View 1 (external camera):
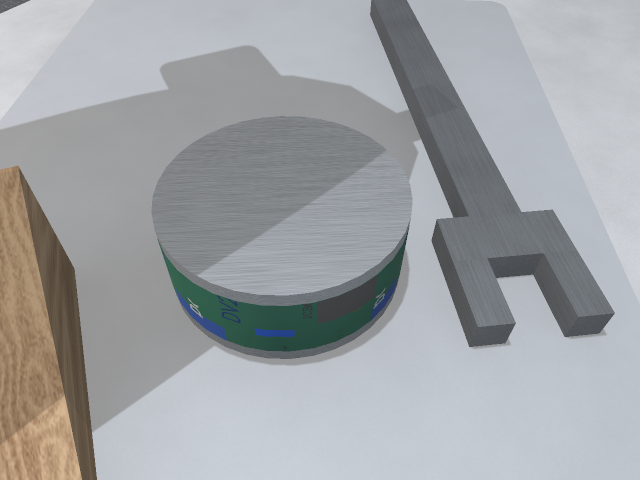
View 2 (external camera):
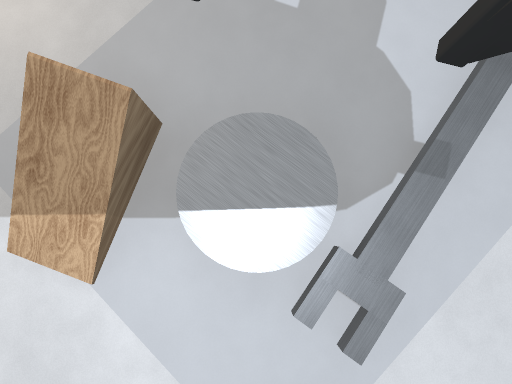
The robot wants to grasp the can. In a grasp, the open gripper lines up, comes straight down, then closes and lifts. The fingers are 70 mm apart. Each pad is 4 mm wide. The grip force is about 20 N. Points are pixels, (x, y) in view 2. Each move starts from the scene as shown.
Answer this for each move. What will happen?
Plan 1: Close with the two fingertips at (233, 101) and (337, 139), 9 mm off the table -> The fingers miss it, and close on air.
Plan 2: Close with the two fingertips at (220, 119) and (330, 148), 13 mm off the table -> A finger catches its edge, and pushes it aside.
